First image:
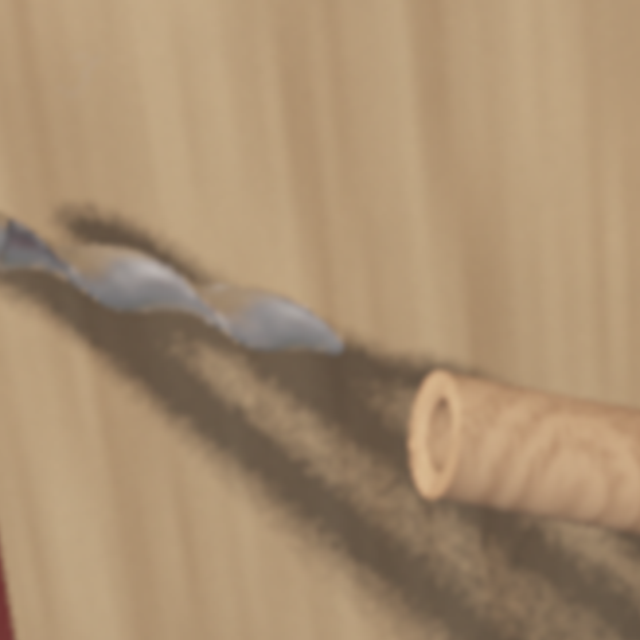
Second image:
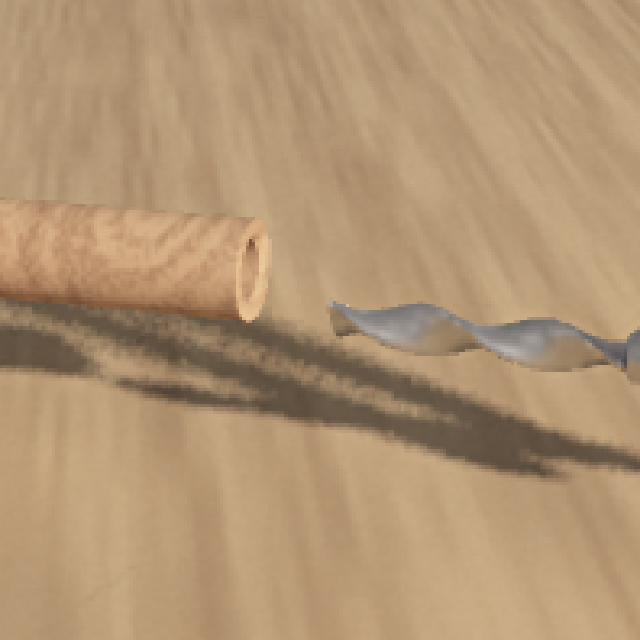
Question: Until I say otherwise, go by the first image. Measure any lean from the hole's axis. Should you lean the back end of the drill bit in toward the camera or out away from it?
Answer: away
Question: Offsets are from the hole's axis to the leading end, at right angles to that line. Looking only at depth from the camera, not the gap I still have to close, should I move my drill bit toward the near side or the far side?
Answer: Toward the far side.
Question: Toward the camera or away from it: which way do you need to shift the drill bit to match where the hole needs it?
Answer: Away
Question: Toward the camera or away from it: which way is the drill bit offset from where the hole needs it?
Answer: Toward
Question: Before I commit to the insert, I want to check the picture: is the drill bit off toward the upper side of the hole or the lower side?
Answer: It's off toward the upper side in the picture.
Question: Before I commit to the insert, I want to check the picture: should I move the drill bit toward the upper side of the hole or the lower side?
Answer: Move it toward the lower side in the picture.
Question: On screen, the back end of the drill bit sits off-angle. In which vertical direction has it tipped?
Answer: Up
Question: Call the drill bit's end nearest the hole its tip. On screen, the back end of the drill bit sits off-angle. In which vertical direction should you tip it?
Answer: Down
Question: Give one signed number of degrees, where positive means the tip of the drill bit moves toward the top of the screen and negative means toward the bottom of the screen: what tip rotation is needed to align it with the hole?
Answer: 5
